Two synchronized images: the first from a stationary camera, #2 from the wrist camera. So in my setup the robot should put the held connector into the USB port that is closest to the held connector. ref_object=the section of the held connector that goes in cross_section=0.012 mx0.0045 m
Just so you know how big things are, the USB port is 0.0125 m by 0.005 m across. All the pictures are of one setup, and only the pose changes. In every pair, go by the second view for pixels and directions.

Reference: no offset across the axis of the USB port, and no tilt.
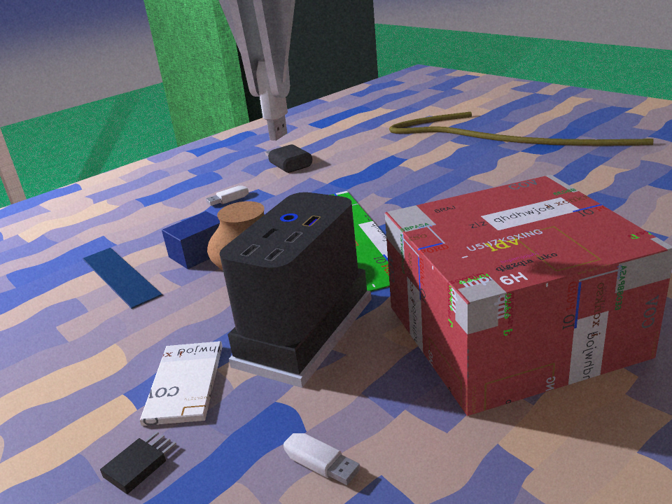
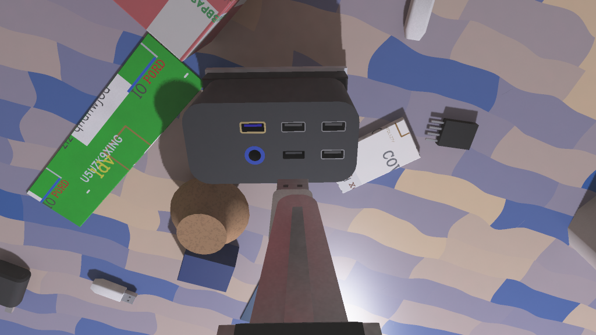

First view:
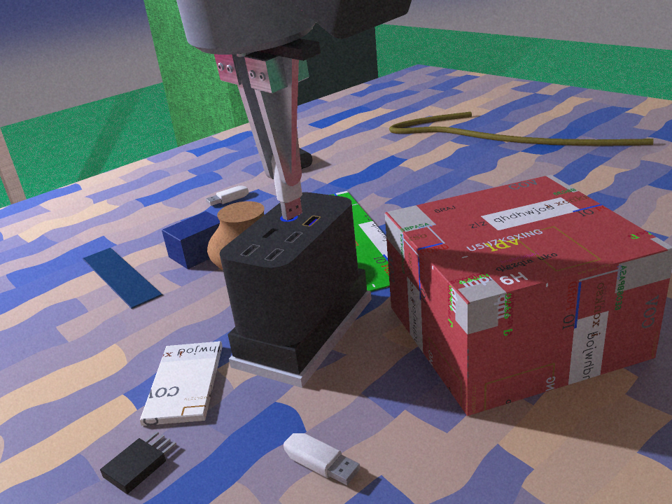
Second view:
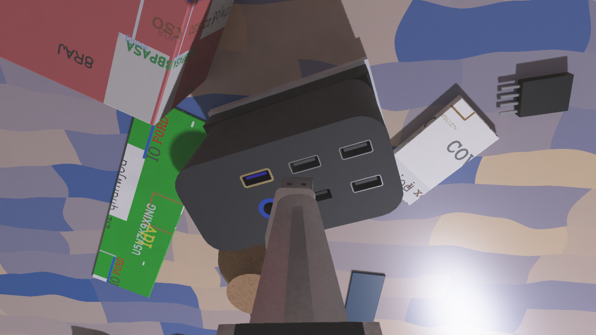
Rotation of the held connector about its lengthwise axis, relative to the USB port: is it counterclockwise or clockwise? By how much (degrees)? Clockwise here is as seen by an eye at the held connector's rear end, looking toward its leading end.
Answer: Clockwise, 19.2°
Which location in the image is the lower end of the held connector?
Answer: (297, 181)
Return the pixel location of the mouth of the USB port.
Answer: (304, 164)
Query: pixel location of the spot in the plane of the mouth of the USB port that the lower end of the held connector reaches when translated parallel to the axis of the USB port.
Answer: (300, 165)
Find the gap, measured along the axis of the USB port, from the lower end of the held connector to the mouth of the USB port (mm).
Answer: 13.3 mm

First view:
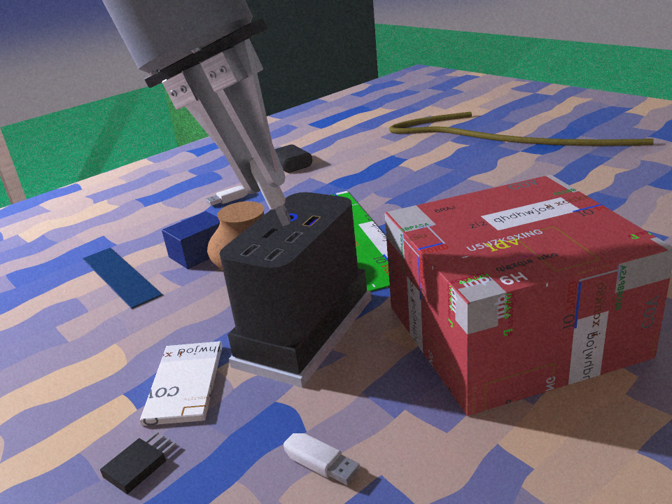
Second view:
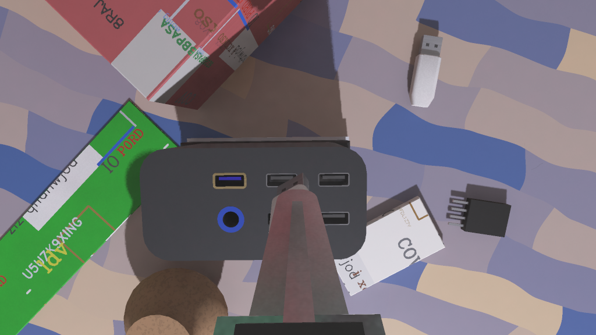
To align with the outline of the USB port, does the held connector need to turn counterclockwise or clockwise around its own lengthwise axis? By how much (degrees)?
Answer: Clockwise, 31.8°
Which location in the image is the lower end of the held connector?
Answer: (292, 183)
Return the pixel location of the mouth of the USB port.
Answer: (281, 180)
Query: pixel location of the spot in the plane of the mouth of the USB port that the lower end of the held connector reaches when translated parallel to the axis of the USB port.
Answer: (293, 179)
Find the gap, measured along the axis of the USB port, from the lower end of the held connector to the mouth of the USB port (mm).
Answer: 12.4 mm
